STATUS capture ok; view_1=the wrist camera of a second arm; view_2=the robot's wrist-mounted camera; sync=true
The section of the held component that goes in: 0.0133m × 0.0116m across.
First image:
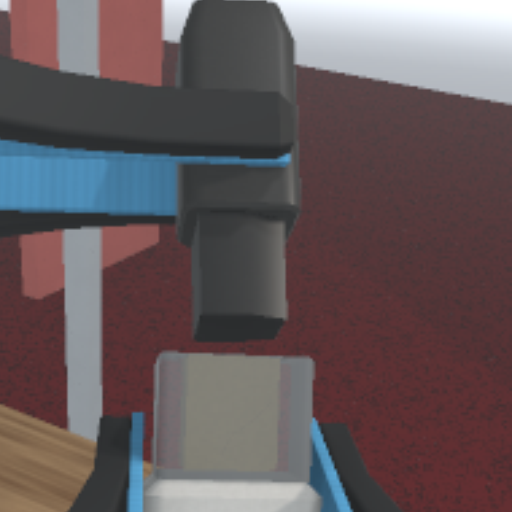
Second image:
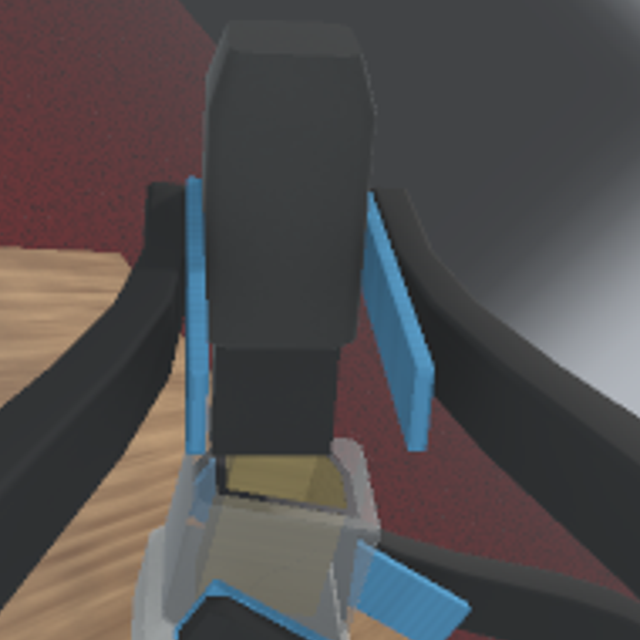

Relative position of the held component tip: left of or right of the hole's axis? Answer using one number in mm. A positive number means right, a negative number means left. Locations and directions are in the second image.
-3.2
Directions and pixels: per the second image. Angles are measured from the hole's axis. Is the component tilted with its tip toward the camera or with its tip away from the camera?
It's tilted 4° with its tip away from the camera.
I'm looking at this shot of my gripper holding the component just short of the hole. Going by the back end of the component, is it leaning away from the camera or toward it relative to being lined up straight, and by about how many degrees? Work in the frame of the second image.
Toward the camera, 4°
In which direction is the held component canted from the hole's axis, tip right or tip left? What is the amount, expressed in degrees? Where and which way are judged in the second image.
right, 11°
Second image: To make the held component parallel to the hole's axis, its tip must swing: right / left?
left
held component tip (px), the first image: (239, 329)
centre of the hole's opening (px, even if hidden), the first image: (230, 358)
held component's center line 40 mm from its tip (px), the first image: (233, 63)
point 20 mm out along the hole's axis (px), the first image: (235, 209)
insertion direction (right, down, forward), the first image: [-0.03, 1.00, -0.03]
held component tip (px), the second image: (267, 428)
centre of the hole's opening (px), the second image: (284, 469)
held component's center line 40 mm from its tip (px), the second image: (289, 95)
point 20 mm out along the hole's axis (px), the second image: (330, 314)
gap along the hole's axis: 4.1 mm
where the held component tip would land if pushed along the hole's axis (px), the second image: (259, 458)
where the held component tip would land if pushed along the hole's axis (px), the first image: (238, 359)
